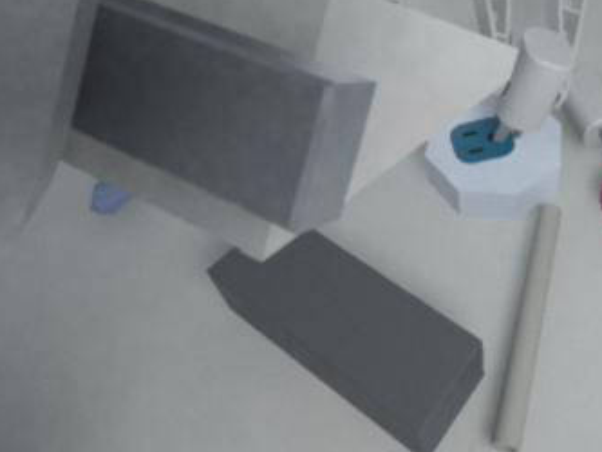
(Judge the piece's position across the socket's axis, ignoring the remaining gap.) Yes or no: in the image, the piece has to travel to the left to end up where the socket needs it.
Yes
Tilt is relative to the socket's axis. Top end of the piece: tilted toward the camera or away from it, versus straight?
Away
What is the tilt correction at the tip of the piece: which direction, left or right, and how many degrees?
Right, 20°
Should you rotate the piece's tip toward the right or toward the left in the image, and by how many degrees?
Toward the right, 20°
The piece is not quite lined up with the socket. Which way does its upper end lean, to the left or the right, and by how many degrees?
To the right, 20°
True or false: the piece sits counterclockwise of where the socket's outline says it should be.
False.
